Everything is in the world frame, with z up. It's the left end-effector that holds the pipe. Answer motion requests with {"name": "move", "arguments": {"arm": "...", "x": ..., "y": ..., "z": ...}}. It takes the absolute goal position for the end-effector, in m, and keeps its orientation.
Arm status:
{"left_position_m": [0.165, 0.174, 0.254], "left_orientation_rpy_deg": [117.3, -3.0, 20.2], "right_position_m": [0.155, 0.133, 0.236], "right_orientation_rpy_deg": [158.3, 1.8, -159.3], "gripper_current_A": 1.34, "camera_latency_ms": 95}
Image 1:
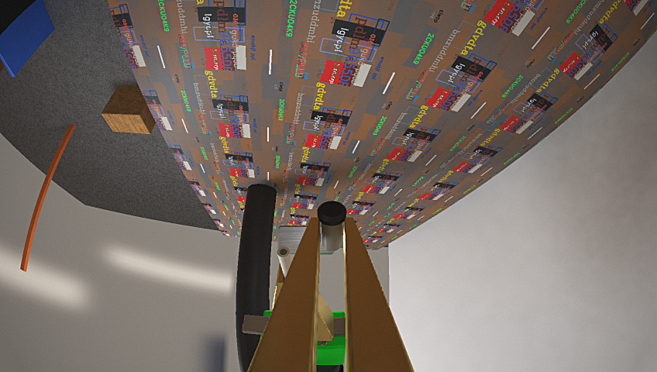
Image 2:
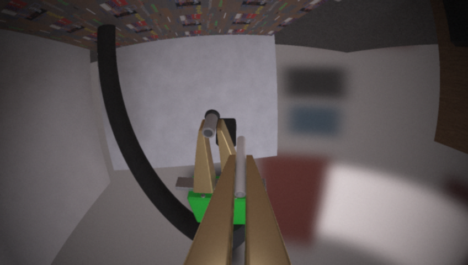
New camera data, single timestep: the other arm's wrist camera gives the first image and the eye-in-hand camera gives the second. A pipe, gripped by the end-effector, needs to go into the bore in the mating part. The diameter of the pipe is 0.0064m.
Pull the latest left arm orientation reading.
[117.3, -3.0, 20.2]
